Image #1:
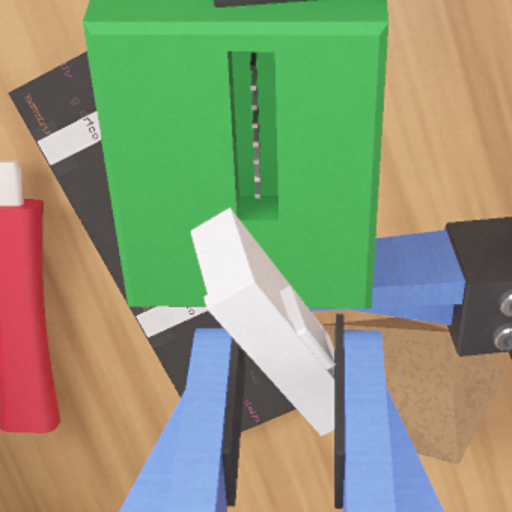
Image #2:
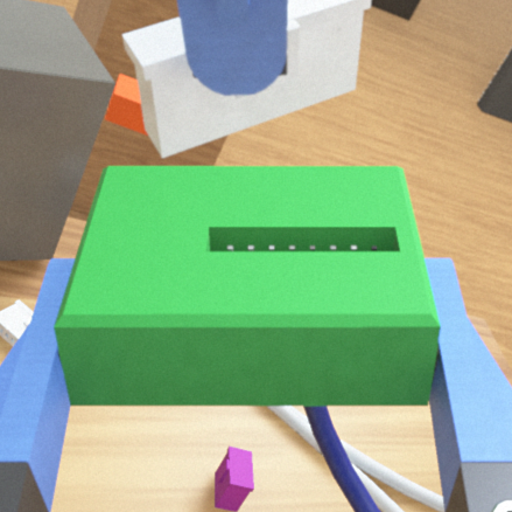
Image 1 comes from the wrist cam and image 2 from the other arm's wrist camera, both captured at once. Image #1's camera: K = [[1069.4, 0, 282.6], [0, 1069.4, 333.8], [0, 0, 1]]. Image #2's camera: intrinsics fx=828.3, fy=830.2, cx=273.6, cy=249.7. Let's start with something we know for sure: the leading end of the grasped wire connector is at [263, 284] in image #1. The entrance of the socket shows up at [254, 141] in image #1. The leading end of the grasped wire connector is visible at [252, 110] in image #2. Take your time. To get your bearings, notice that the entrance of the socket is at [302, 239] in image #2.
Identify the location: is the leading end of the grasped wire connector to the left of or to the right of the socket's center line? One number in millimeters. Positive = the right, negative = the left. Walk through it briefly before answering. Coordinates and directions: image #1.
Leading end at [263, 284], socket at [254, 141]
Gap along the axis ≈ 21.7 mm
Pushed straight in, it lands at [270, 182]
Its miss has a component of 18.8 px to the right
Scale that way ≈ 7.17 px/mm
Offset = 18.8 / 7.17 = 2.6 mm
=> 2.6
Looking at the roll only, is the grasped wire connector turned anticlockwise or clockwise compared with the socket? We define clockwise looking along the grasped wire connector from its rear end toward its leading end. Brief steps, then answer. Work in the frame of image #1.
Across its leading end, its midline runs from [245, 295] to [282, 274]
Matched to the socket, that would run from [242, 288] to [284, 281]
So it's rolled about 27° anticlockwise
=> anticlockwise
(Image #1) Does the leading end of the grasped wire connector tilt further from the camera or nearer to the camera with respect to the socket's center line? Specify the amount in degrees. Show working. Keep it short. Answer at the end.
Leading end at [263, 284]
10 mm back along its center line: [281, 338]
If it were straight, that would be at [260, 340]
The difference has a component of 1.6 px nearer to the camera
At about 5.83 px/mm, that's 1.6 / 5.83 = 0.3 mm
Its rear end leans asin(0.3 / 10) = 2° that way, so its leading end points further from the camera
=> further, 2°
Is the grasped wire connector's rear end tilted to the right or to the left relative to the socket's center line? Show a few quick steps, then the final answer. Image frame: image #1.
Leading end at [263, 284]
10 mm back along its center line: [281, 338]
If it were straight, that would be at [260, 340]
The difference has a component of 21.3 px to the right
At about 8.27 px/mm, that's 21.3 / 8.27 = 2.6 mm
Its rear end leans asin(2.6 / 10) = 15° that way, so its leading end points to the left
=> right
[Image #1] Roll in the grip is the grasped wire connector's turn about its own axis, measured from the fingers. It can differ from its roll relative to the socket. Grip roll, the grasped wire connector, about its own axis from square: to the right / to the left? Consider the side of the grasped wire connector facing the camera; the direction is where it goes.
left
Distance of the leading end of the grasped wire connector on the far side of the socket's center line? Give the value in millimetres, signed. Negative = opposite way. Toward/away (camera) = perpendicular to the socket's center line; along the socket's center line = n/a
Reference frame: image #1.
6.6
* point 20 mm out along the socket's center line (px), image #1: [246, 234]
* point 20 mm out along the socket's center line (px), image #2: [305, 115]
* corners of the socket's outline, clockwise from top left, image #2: [208, 227], [395, 226], [400, 251], [205, 252]
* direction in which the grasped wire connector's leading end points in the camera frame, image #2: [0.00, 0.62, 0.79]
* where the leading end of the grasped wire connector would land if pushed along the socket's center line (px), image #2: [255, 247]
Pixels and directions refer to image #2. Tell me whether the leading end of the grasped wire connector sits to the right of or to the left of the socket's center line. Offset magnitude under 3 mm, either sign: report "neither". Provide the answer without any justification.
left
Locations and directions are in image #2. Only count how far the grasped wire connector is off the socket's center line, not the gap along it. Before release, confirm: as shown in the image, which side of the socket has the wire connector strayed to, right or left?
Left
